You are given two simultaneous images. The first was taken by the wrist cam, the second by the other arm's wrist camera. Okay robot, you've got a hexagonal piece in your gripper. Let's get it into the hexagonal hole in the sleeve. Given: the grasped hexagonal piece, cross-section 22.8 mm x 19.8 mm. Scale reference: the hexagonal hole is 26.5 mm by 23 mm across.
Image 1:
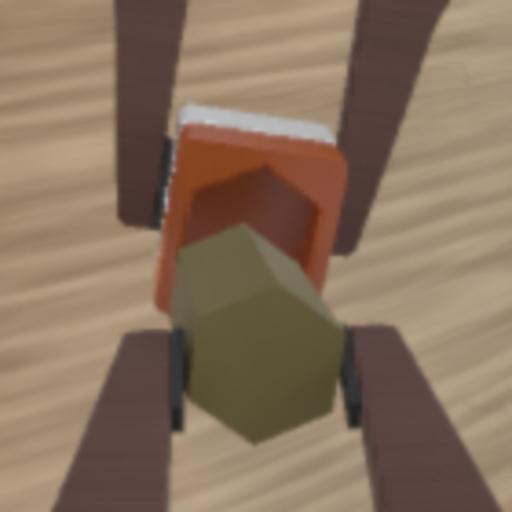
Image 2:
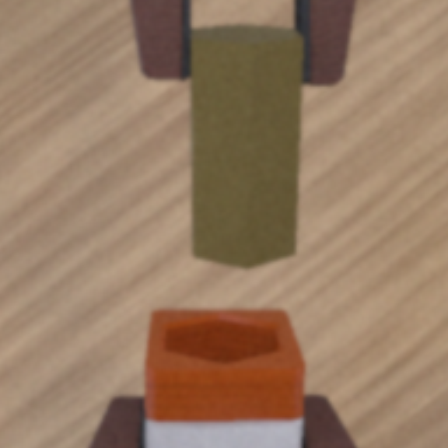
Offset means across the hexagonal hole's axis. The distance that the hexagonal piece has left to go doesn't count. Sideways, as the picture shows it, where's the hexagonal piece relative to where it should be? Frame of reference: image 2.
Too far right

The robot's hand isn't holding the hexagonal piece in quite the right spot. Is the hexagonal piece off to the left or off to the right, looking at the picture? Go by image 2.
It's off to the right.

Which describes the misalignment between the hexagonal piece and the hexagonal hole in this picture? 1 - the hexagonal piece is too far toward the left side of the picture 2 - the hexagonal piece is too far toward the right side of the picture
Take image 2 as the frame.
2

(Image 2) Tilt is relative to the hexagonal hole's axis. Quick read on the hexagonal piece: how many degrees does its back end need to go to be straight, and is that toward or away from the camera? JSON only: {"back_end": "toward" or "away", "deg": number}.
{"back_end": "away", "deg": 10}

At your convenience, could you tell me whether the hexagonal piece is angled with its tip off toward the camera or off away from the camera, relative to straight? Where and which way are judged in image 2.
Away

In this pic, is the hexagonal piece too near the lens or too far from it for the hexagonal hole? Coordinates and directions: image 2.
Too far
